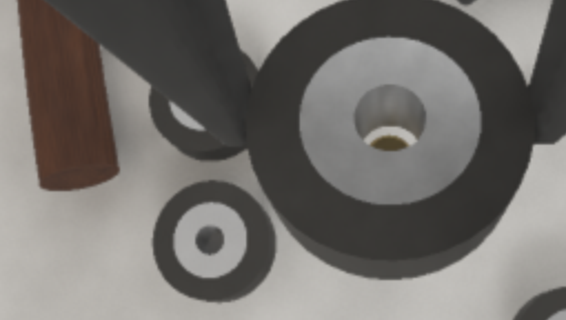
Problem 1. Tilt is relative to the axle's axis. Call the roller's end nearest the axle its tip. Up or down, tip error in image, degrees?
Down 5°

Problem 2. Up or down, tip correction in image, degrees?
Up 5°
